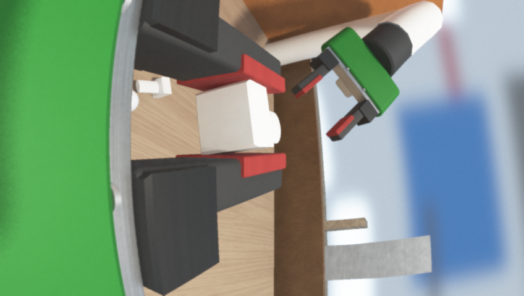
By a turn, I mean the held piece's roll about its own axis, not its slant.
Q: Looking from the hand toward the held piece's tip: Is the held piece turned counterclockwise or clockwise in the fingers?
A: Counterclockwise
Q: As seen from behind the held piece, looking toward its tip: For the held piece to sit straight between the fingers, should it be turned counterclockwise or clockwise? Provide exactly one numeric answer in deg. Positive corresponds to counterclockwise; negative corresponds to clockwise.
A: -8
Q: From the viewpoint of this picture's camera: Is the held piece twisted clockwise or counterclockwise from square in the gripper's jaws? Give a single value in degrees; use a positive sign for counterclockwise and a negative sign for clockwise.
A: 8
